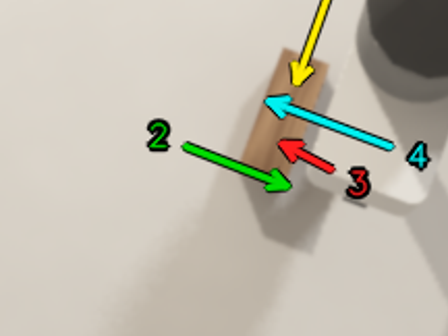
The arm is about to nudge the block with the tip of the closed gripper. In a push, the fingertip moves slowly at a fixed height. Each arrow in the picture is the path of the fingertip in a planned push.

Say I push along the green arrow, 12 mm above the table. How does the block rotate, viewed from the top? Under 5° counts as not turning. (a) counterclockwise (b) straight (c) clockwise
a
